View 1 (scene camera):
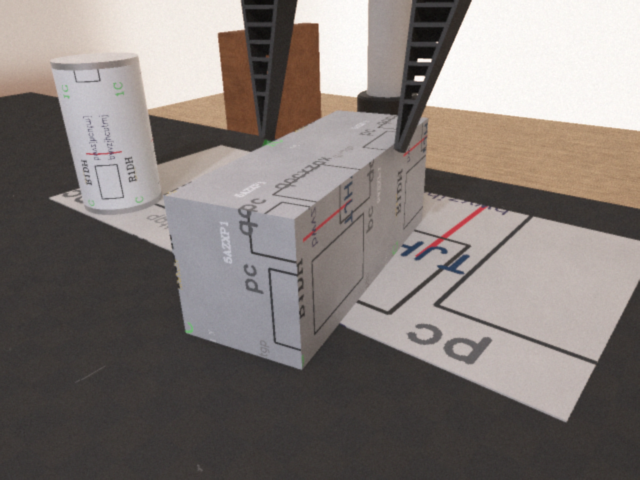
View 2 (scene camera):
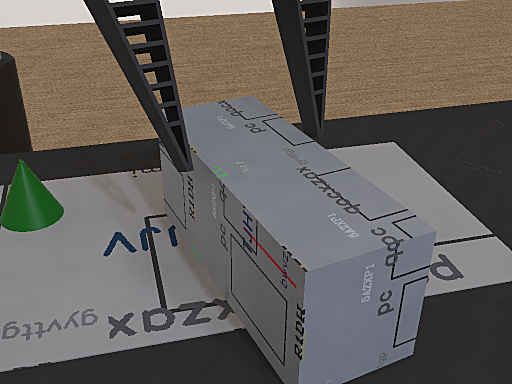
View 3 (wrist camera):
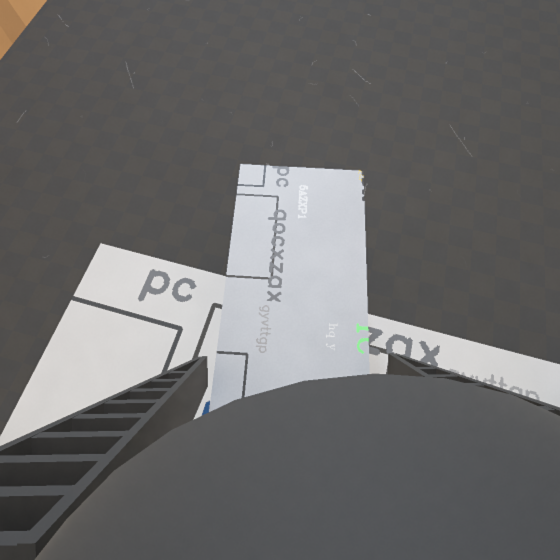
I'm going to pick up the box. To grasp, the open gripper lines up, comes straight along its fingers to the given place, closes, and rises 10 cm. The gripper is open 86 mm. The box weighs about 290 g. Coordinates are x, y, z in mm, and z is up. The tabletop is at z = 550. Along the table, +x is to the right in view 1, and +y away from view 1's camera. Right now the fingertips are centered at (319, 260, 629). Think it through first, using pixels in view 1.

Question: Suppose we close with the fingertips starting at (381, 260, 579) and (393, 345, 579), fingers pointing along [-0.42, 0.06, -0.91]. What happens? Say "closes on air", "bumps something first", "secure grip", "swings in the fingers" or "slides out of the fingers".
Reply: Open fingertips: (424, 215) and (420, 173)
Their height above the table: 29 mm
Way in: clear.
The fingers overlap it by 17 mm from their tips.
They meet a corner or a slope.
That's too steep for friction to hold.
Answer: slides out of the fingers
